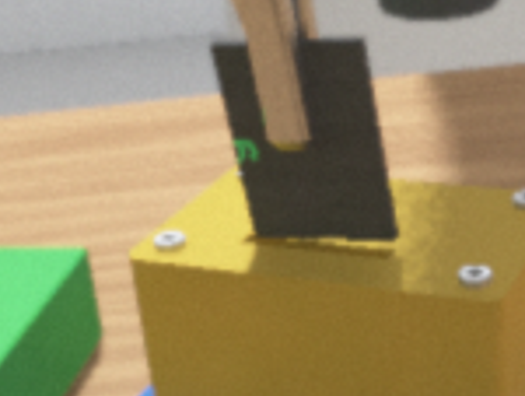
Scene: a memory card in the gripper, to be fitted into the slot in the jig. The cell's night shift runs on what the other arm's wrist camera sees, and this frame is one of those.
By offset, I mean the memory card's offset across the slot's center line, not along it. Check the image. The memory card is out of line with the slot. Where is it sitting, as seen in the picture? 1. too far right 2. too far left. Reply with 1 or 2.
1

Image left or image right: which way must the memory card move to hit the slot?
Image left

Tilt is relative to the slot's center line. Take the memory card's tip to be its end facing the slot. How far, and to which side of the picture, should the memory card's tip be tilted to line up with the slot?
5.6° to the left
